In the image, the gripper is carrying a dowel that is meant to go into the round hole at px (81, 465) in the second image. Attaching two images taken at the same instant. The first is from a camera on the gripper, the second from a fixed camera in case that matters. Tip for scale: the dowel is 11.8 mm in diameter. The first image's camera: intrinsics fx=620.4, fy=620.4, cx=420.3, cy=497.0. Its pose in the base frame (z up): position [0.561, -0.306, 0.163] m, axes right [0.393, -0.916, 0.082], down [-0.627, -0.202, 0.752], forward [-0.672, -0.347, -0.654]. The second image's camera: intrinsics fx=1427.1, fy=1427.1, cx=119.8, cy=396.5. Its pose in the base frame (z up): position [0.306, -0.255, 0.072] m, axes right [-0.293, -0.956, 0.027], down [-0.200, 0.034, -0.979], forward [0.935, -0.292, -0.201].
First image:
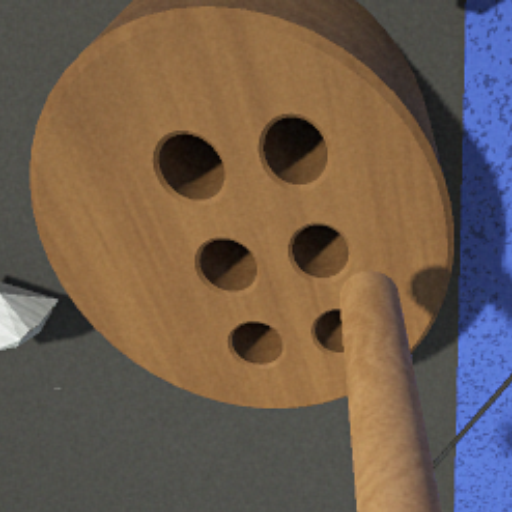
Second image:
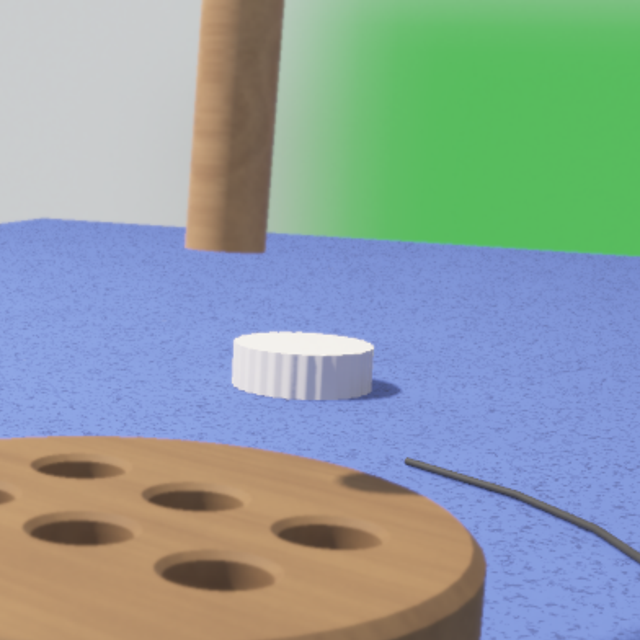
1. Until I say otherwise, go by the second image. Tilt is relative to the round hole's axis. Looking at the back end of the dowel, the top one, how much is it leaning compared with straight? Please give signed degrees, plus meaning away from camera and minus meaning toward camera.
+2.0°

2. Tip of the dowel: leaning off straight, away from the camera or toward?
Toward

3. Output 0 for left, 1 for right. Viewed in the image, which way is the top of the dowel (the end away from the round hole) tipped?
1

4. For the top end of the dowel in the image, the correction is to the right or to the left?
left

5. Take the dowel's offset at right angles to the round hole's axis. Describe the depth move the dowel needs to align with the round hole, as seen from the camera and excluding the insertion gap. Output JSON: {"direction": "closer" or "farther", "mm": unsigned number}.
{"direction": "farther", "mm": 1.8}

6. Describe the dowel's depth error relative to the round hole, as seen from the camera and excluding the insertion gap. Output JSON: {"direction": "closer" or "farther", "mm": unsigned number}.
{"direction": "closer", "mm": 1.8}
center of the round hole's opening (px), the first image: (295, 154)
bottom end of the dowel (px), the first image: (369, 298)
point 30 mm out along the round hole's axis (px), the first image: (287, 218)
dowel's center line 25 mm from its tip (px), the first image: (380, 376)
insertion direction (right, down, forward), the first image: [-0.08, -0.75, 0.65]
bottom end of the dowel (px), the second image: (225, 250)
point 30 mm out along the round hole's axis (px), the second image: (85, 268)
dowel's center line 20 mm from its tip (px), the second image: (235, 110)
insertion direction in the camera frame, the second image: [-0.03, 0.98, 0.20]
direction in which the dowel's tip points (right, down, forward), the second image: [-0.06, 0.98, 0.17]
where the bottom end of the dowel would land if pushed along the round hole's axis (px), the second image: (215, 473)
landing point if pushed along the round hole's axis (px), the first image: (365, 220)

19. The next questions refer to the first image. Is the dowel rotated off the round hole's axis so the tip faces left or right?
left
